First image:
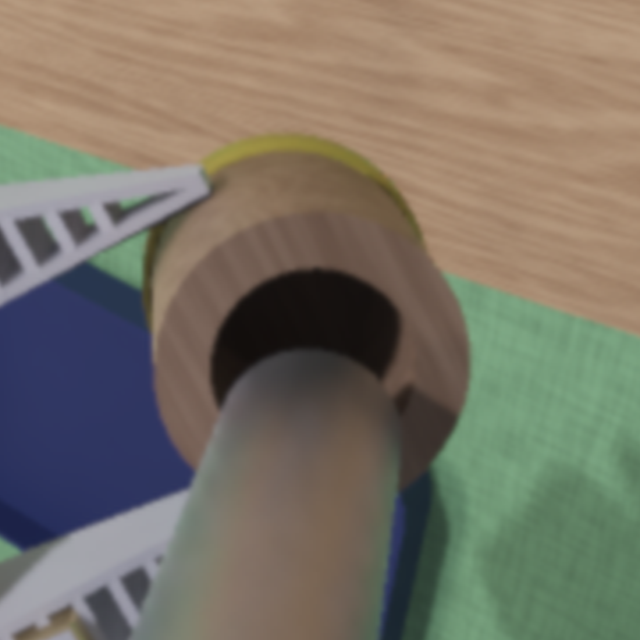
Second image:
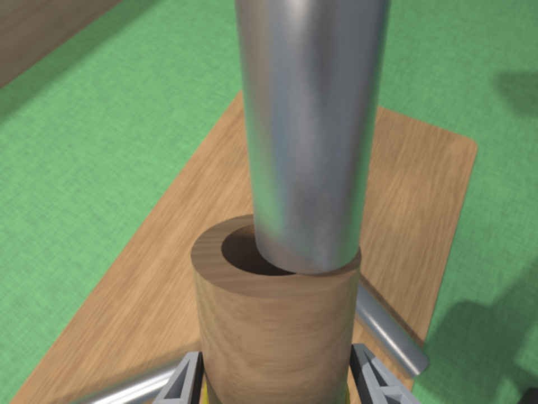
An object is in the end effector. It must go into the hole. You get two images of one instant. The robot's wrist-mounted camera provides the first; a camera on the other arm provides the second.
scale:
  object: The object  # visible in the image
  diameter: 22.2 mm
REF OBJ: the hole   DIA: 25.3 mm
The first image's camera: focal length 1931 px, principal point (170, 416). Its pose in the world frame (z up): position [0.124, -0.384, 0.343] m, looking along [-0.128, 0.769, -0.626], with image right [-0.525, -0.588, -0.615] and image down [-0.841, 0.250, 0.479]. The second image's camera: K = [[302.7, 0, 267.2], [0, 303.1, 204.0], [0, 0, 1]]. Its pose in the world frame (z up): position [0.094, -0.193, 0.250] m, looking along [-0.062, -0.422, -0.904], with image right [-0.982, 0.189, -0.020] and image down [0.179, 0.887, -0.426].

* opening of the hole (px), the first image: (312, 368)
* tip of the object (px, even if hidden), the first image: (311, 431)
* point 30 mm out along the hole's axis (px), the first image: (336, 444)
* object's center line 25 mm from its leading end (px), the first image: (292, 506)
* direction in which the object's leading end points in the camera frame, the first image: [0.15, -0.32, 0.93]
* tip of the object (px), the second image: (306, 244)
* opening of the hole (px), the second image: (275, 244)
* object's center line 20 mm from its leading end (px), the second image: (307, 160)
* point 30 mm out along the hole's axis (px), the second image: (275, 110)
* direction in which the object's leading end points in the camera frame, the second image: [0.05, 0.85, 0.52]
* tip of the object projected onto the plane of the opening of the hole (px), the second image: (306, 251)
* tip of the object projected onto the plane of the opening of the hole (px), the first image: (310, 427)
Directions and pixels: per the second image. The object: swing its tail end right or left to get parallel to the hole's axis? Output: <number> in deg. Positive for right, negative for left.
+1
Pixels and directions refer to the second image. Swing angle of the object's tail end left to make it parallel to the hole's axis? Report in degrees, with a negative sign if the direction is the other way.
-1
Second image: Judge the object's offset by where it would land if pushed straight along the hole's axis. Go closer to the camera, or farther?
Farther.
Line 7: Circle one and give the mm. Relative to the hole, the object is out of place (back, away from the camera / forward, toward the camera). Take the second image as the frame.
Forward, toward the camera, 2.7 mm
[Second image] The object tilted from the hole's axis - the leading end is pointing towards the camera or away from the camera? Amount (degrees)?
10° away
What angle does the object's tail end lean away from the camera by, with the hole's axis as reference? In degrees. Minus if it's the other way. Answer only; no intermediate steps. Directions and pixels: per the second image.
-10
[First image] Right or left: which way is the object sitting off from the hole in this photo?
left
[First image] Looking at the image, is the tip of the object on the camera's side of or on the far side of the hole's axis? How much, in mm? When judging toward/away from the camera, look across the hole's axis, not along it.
7.1 mm to the far side
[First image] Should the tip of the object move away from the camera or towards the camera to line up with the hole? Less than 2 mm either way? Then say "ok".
towards
